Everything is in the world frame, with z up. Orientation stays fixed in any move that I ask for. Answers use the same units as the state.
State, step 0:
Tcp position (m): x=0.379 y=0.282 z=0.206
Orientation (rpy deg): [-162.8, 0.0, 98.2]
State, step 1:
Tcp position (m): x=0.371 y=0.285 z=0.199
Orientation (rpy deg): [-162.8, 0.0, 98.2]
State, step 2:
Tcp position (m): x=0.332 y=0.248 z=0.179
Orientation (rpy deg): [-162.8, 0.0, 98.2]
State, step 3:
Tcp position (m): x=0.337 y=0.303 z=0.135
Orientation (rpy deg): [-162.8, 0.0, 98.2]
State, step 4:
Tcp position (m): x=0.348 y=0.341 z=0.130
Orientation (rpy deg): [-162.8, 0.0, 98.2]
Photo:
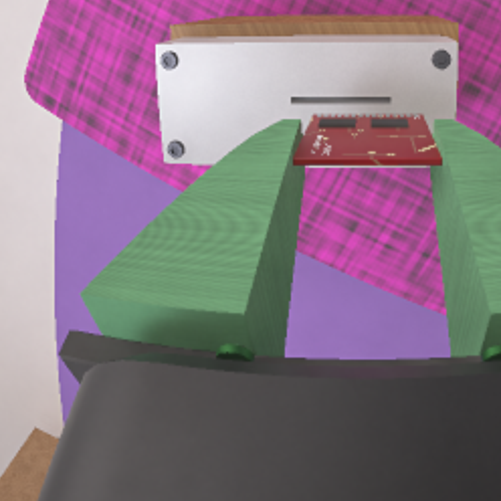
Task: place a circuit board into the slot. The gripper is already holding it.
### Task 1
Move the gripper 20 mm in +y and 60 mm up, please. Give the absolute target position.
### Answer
x=0.348 y=0.361 z=0.190
